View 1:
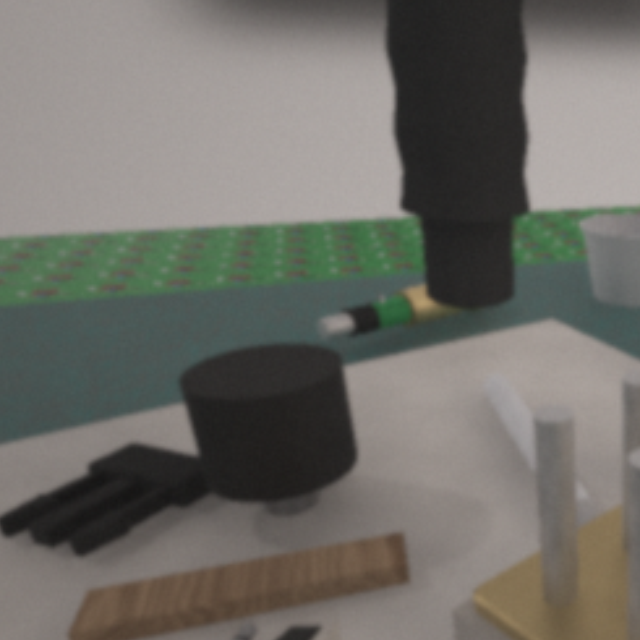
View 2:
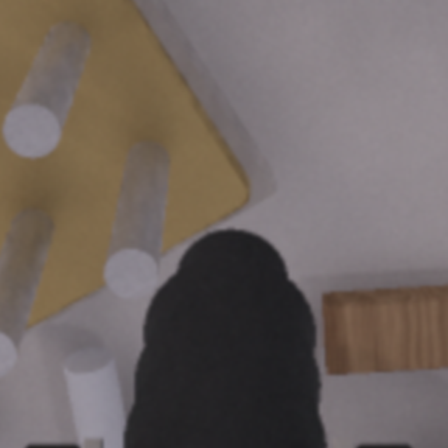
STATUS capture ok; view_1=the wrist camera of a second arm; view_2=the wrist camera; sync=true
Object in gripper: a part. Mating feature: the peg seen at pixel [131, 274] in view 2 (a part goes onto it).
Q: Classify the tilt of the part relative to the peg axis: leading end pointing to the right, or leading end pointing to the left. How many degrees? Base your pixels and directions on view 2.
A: Right, 1.8°

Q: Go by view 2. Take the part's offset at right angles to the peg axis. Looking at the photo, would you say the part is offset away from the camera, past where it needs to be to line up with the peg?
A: No

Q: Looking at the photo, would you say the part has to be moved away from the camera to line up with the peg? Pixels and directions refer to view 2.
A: Yes

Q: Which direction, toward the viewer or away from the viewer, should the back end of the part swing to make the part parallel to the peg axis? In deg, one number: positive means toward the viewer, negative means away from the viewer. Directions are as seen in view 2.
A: -0.6
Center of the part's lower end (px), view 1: (471, 295)
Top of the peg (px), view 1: (553, 413)
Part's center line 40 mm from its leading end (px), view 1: (455, 4)
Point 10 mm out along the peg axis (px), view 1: (551, 365)
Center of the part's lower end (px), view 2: (232, 279)
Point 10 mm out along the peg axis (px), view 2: (126, 307)
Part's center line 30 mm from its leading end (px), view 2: (225, 421)
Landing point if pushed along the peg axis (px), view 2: (229, 186)
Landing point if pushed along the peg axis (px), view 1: (485, 455)

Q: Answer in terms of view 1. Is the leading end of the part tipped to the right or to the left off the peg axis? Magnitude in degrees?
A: Left, 1.8°
